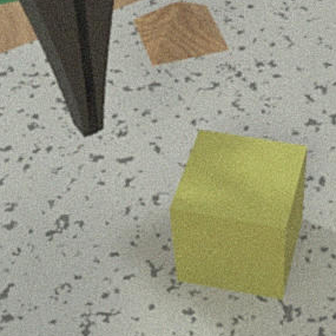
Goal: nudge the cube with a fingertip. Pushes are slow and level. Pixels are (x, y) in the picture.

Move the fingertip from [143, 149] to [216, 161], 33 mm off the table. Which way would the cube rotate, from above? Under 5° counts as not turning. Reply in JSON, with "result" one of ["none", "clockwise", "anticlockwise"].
{"result": "clockwise"}
